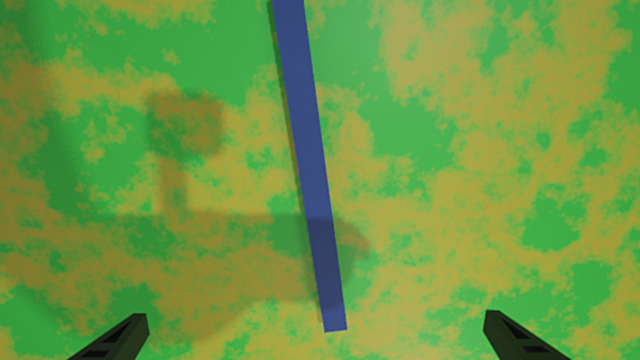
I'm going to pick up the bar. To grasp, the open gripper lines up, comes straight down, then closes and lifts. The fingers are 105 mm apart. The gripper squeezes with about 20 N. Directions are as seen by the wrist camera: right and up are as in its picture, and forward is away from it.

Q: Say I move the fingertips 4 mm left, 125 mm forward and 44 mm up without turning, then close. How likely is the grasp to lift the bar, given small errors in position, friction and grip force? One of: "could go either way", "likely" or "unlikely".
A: likely

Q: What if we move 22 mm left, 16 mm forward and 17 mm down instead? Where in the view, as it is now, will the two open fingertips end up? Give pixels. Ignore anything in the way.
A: (108, 352) and (402, 349)

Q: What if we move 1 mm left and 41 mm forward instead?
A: (191, 285) and (438, 283)

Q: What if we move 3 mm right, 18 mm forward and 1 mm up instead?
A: (180, 300) and (470, 297)

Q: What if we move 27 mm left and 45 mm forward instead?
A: (134, 282) and (375, 280)

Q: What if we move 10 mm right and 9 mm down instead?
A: (179, 352) and (514, 349)

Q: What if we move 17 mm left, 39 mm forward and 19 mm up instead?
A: (151, 242) and (401, 240)

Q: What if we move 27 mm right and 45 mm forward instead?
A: (260, 282) and (500, 280)
